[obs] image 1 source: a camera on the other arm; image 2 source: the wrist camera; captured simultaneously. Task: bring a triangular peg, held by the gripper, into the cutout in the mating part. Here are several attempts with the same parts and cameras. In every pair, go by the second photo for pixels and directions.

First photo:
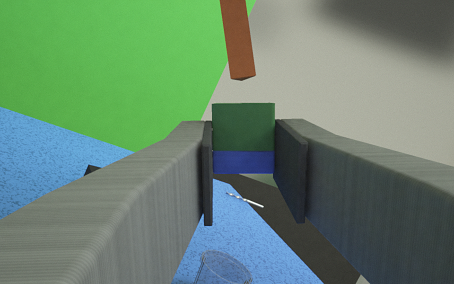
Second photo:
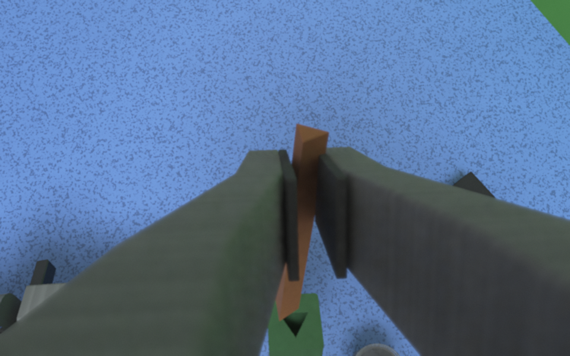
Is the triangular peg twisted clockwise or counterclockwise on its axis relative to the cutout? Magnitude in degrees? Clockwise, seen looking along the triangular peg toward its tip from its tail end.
24 degrees clockwise
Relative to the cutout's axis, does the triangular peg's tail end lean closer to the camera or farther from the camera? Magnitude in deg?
8 degrees farther
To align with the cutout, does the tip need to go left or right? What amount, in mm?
4 mm right
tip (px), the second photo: (284,310)
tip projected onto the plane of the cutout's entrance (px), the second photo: (284,320)

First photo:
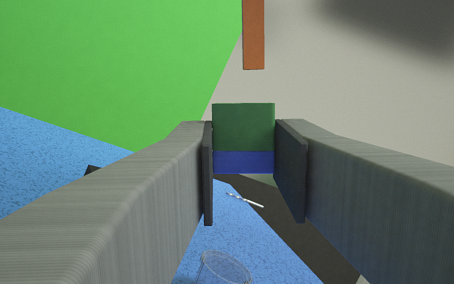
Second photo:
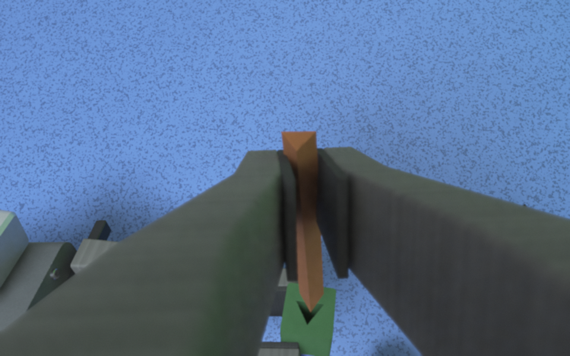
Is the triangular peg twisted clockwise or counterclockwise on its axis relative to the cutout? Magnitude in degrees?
3 degrees counterclockwise
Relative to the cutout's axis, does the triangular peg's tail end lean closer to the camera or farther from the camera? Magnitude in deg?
1 degree farther
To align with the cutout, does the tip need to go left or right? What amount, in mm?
1 mm left
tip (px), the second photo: (311,299)
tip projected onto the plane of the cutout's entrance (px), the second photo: (310,315)
